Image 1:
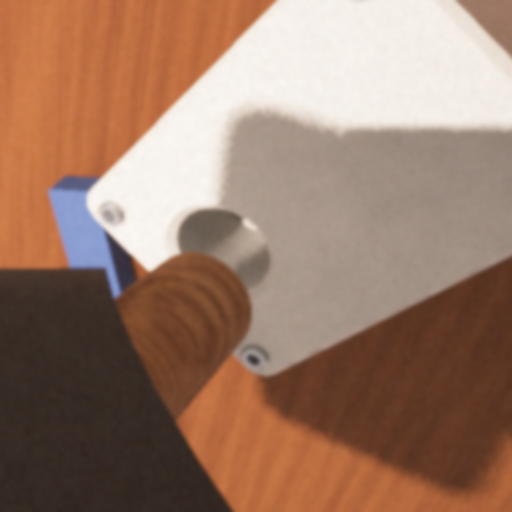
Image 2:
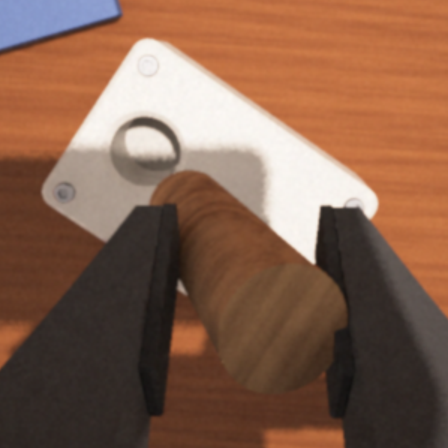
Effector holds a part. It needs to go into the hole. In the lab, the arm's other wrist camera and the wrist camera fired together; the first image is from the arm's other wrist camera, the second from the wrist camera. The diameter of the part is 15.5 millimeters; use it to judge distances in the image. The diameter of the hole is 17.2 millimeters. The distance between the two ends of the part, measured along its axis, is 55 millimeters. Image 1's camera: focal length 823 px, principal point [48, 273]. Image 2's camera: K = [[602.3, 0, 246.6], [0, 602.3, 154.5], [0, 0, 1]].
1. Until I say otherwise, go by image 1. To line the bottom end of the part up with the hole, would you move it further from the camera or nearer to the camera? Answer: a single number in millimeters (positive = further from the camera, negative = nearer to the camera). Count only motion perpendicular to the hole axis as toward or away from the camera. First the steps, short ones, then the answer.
Image 1: tip at [196, 305], hole at [218, 255]
Image 2: tip at [187, 208], hole at [144, 152]
Let g be the gap along the axis, d the offset away from image 1's camera, and s the offset to the right in image 1
s ≈ 1.8 mm
In image 1 it looks 7.3 mm out along the axis: 0.68 g + 0.74 d - 0.01 s = 7.3
In image 2 it looks 13.8 mm across the axis (down is positive): -0.89 d + 0.45 s = 13.8
Solving: g = 26.6 mm, d = -14.6 mm
Final answer: 14.6
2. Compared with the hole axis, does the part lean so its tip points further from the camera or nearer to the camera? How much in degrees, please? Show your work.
Tip at [196, 305]
10 mm back along its center line: [168, 333]
If it were straight, that would be at [164, 351]
The difference has a component of 14.1 px nearer to the camera
At about 5.06 px/mm, that's 14.1 / 5.06 = 2.8 mm
Its tail end leans asin(2.8 / 10) = 16° that way, so its tip points further from the camera
Final answer: 16° further
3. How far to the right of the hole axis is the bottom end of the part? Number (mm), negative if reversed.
1.8
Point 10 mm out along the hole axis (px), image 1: [194, 289]
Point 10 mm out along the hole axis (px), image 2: [136, 159]
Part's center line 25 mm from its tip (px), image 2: [219, 247]
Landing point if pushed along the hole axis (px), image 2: [199, 180]
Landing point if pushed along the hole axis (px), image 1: [267, 205]
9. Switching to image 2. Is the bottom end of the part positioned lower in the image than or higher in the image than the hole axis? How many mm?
6.8 mm lower
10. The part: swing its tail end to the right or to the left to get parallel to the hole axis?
Left
